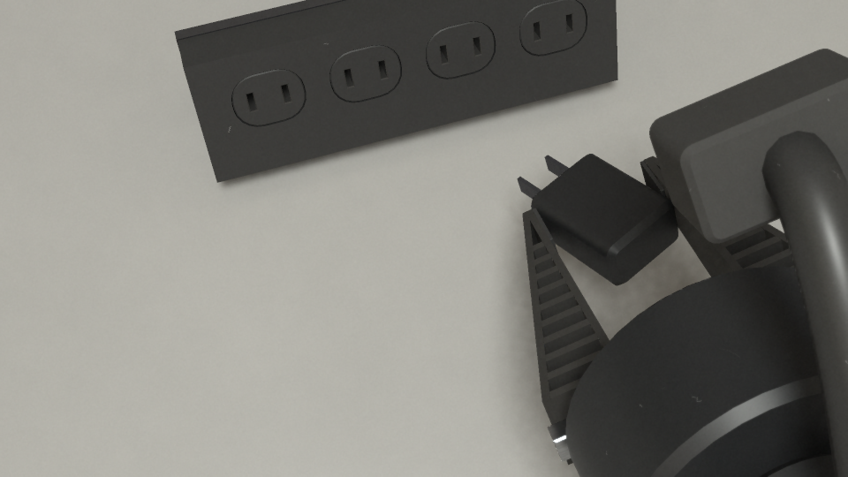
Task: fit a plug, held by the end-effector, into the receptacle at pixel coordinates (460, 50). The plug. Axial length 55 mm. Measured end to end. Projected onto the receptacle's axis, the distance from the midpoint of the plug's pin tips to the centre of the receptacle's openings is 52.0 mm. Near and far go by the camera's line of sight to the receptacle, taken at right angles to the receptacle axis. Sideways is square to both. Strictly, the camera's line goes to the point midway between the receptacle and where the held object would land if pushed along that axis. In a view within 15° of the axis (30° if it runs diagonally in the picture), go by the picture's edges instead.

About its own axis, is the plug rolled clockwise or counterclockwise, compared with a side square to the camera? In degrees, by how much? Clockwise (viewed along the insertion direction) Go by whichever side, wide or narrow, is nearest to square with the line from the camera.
Clockwise, 28 deg
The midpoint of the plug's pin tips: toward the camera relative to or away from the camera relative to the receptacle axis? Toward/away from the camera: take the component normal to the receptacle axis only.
Away
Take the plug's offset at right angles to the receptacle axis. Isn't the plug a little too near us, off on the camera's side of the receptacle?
No
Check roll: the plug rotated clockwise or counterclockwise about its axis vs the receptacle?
Counterclockwise
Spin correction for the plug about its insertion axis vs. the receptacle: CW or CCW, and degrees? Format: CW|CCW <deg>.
CW 12
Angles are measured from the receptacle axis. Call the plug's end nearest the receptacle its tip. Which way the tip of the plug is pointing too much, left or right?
It points too much to the left.
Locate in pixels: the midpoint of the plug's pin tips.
[533, 172]
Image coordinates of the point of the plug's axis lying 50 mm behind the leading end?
[636, 238]
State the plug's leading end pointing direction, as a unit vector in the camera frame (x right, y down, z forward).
[-0.58, -0.45, 0.68]
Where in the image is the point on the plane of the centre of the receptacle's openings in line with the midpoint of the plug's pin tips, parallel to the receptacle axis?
[488, 100]
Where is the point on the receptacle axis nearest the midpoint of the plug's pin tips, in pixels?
[505, 120]
